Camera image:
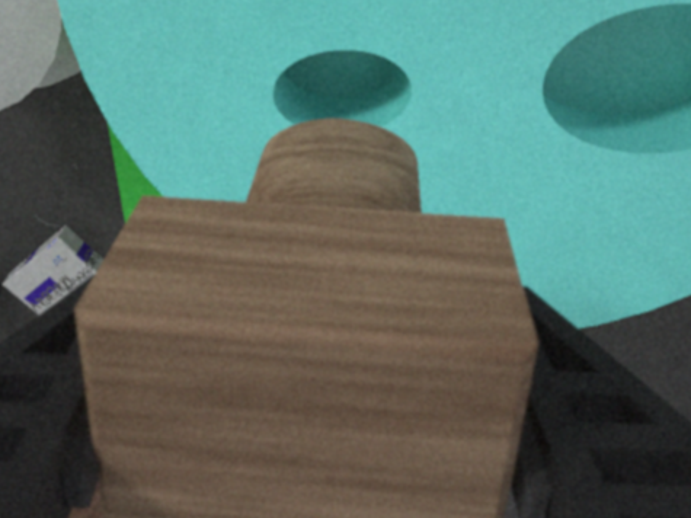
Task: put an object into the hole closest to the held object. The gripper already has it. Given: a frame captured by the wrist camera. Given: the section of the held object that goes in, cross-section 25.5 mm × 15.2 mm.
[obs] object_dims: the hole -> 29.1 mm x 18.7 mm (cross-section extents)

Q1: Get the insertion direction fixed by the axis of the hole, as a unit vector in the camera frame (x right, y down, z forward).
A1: [0.05, -0.44, 0.89]
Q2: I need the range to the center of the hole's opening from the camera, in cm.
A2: 16.7 cm
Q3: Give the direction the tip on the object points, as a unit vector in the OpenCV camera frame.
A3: [0.10, -0.45, 0.89]
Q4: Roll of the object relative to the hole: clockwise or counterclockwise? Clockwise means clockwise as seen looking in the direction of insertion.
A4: Clockwise
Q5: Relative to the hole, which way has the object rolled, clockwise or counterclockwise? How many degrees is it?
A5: Clockwise, 4°
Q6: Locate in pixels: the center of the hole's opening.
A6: [341, 93]
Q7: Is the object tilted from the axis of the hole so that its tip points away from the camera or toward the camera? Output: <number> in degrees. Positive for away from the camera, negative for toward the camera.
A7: -1
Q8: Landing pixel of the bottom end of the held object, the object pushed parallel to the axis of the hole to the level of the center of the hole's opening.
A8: [340, 82]
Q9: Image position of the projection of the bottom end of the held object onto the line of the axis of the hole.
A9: [340, 175]
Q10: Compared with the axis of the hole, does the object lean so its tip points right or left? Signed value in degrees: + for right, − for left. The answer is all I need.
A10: 3
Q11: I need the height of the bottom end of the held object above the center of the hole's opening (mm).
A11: 39.7 mm
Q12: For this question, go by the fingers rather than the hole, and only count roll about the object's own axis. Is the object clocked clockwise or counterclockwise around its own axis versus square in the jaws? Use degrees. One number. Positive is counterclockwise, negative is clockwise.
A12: 0
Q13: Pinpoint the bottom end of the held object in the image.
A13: [339, 162]
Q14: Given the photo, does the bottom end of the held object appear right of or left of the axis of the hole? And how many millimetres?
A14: Left, 0.2 mm
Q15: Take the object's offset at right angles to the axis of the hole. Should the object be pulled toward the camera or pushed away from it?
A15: pushed
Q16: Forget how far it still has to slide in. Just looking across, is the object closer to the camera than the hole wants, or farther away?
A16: closer
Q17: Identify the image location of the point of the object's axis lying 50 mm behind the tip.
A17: [313, 360]
